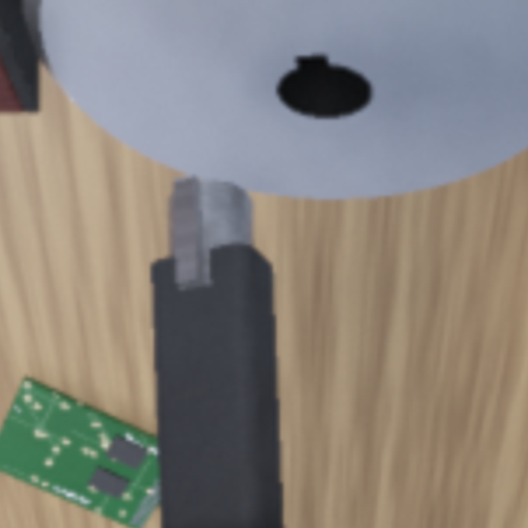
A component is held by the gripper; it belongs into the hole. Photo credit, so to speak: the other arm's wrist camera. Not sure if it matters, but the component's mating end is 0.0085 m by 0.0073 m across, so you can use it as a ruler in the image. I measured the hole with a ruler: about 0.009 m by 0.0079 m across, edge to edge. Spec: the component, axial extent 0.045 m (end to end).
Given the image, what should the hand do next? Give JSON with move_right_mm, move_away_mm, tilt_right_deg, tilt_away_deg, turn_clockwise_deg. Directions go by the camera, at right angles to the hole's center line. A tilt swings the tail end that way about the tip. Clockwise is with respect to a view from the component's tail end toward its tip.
{"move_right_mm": 9.5, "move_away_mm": -1.1, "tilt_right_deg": -4, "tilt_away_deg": -1, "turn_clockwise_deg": 8}
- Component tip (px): [209, 200]
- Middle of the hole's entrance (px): [324, 92]
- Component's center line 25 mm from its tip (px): [221, 492]
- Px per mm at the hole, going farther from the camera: 6.8
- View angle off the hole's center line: 59.3°
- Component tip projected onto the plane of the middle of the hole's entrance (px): [212, 92]
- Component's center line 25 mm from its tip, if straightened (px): [200, 490]
